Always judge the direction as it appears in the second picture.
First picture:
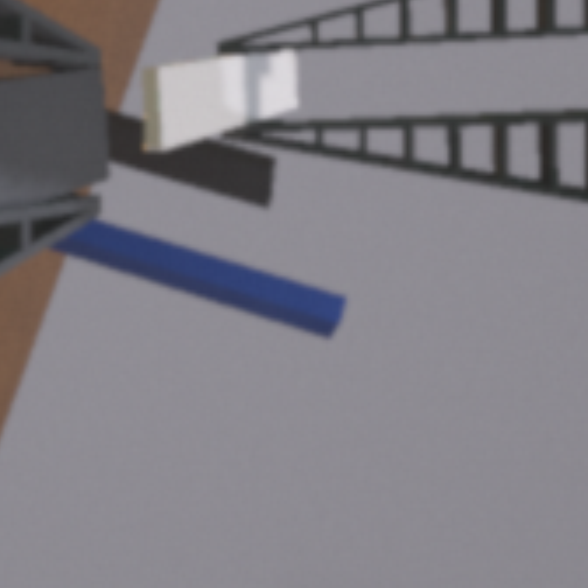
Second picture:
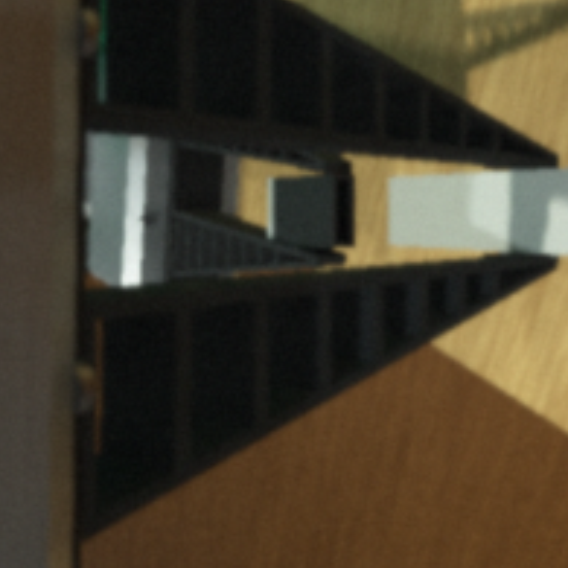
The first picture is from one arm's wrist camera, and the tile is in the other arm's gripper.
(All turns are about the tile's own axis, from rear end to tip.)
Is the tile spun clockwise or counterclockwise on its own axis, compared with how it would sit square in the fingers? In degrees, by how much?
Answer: 0.0°
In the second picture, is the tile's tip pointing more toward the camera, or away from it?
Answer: Away
